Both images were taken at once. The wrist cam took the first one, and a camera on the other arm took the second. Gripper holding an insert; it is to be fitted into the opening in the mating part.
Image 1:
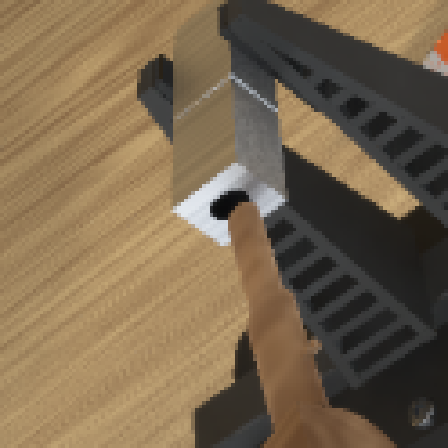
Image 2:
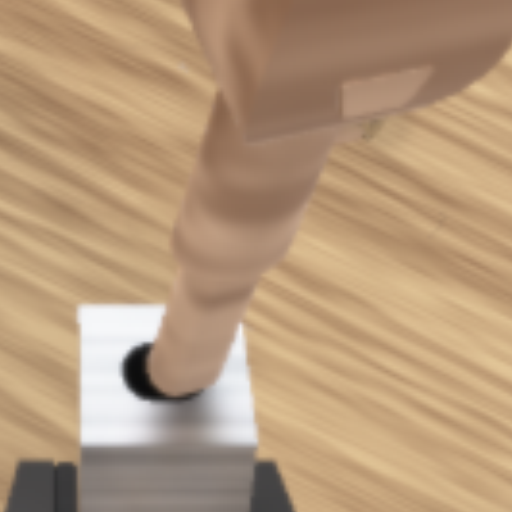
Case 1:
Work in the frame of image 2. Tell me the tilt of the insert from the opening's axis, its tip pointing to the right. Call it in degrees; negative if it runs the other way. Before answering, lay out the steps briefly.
Tip at (184, 367)
30 mm back along its center line: (282, 99)
If it were straight, that would be at (208, 47)
The difference has a component of 76.0 px to the right
At about 18.11 px/mm, that's 76.0 / 18.11 = 4.2 mm
Its tail end leans asin(4.2 / 30) = 8° that way, so its tip points to the left
Answer: -8
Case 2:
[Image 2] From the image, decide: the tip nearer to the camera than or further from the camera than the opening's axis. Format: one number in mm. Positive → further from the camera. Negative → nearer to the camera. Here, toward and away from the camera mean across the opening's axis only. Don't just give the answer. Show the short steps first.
Image 2: tip at (184, 367), opening at (164, 371)
Image 1: tip at (242, 215), opening at (229, 205)
Let g be the gap along the axis, d the offset away from image 2's camera, and s the offset to the right in image 2
s ≈ 1.4 mm
In image 2 it looks 0.4 mm out along the axis: 0.53 g + 0.85 d - 0.01 s = 0.4
In image 1 it looks 1.5 mm out along the axis: 0.71 g - 0.59 d - 0.39 s = 1.5
Solving: g = 2.2 mm, d = -0.9 mm
Answer: -0.9
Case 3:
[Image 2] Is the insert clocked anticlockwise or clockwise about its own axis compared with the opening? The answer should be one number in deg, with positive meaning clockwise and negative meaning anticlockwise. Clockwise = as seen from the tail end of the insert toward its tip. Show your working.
Across its tip, its midline runs from (149, 376) to (219, 357)
Matched to the opening, that would run from (146, 364) to (222, 369)
So it's rolled about 18° anticlockwise
Answer: -18
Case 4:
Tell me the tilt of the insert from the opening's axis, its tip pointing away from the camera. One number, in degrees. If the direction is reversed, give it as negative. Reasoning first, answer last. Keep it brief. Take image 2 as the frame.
Tip at (184, 367)
30 mm back along its center line: (282, 99)
If it were straight, that would be at (208, 47)
The difference has a component of 38.4 px nearer to the camera
At about 13.8 px/mm, that's 38.4 / 13.8 = 2.8 mm
Its tail end leans asin(2.8 / 30) = 5° that way, so its tip points further from the camera
Answer: +5
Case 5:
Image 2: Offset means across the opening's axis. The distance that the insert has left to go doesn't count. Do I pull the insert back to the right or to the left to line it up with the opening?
left
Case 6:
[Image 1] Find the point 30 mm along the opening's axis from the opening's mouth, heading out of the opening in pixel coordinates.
(238, 405)
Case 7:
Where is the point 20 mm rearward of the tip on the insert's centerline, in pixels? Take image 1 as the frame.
(278, 340)
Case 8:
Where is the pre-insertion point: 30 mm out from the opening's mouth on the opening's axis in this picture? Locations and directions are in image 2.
(183, 60)
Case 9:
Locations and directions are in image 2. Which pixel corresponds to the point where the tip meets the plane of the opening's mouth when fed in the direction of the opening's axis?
(183, 386)
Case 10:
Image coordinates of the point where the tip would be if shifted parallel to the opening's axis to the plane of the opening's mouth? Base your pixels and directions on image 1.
(241, 204)
